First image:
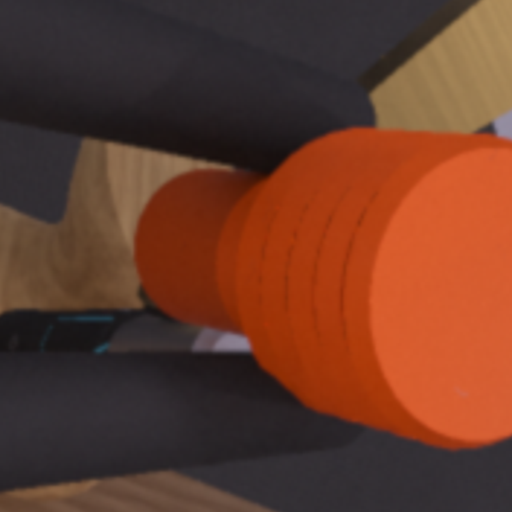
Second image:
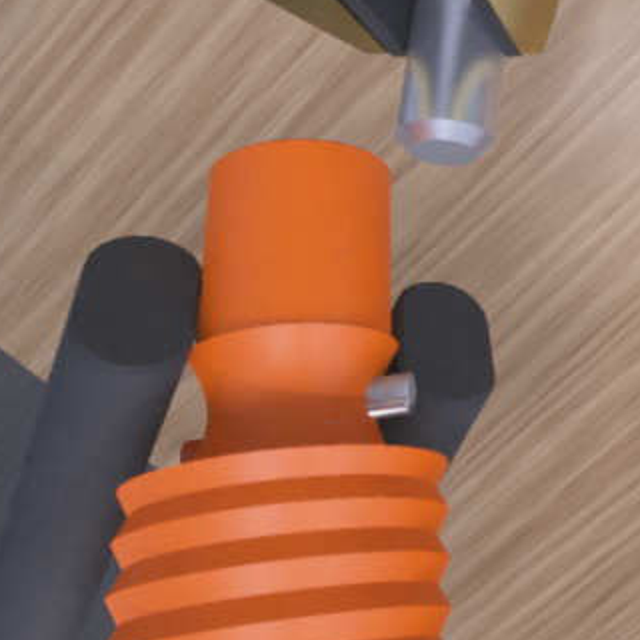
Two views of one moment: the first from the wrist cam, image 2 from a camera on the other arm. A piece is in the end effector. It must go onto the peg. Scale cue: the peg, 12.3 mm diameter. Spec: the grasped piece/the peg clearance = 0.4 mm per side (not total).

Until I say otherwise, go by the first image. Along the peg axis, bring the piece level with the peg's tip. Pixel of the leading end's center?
[196, 248]
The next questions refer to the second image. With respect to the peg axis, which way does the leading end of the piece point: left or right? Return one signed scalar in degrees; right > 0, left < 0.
-8
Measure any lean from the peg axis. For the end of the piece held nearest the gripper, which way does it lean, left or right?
right
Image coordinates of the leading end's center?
[302, 174]
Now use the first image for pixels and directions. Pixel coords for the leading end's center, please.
[209, 247]
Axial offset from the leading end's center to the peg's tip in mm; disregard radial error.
4 mm
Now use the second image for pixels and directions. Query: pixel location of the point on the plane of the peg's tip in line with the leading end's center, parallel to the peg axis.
[308, 144]
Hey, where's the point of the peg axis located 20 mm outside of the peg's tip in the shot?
[423, 311]
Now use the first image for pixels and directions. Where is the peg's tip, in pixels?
[241, 362]
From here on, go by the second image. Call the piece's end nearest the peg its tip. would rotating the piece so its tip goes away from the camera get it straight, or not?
no
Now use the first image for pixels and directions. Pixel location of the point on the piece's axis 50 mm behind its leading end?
[450, 288]
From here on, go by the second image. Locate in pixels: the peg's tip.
[444, 153]
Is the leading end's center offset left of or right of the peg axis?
left
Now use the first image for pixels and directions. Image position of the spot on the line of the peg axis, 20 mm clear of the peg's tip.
[312, 366]
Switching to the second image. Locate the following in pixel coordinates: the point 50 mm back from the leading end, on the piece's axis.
[284, 634]
